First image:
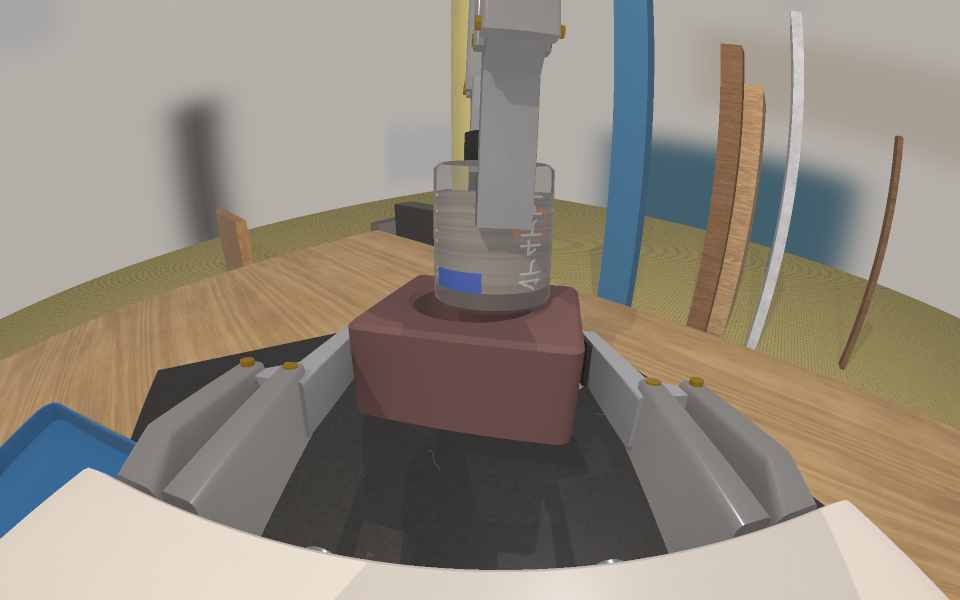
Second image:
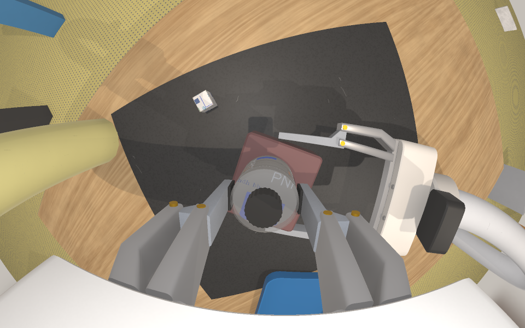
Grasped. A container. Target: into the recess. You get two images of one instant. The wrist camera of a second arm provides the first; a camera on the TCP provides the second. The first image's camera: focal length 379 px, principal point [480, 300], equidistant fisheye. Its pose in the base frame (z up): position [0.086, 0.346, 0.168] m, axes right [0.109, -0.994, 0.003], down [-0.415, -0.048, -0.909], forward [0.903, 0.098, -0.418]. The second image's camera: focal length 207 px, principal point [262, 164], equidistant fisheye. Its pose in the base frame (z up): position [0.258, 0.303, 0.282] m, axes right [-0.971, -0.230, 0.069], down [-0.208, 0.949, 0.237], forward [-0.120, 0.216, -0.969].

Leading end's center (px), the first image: [491, 297]
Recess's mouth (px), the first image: [473, 299]
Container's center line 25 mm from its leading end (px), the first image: [493, 237]
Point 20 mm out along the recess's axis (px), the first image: [474, 251]
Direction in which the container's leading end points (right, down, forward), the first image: [-0.01, 0.96, 0.30]
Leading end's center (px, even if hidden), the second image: [267, 180]
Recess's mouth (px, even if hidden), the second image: [267, 188]
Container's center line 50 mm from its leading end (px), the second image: [264, 201]
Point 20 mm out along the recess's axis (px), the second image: [266, 195]
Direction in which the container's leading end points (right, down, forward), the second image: [0.06, -0.21, 0.98]
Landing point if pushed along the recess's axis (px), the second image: [267, 180]
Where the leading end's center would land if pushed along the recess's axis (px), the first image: [491, 298]
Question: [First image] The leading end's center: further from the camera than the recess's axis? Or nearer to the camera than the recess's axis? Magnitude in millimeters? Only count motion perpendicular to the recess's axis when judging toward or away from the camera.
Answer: Further, 1.2 mm
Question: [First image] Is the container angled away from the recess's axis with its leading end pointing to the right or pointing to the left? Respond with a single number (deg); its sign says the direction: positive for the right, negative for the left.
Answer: 1
